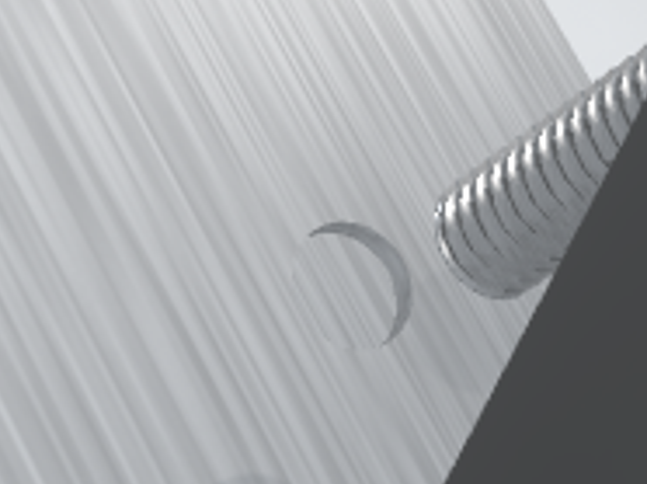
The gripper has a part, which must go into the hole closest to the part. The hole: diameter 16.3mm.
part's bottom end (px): [485, 240]
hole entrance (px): [354, 284]
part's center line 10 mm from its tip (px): [545, 199]
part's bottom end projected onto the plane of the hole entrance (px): [386, 308]

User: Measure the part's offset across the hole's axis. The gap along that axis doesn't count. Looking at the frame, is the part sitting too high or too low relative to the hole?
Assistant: Too low

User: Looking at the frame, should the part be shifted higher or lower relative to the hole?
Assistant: Higher

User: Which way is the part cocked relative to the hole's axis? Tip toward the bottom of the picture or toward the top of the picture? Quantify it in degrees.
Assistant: 1° down

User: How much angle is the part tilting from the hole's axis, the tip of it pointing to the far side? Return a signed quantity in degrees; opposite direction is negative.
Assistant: -2

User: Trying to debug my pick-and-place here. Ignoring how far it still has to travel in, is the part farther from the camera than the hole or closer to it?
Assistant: Farther

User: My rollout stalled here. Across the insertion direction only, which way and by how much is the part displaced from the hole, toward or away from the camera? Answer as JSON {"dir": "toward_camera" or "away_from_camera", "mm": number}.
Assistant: {"dir": "away_from_camera", "mm": 2.0}
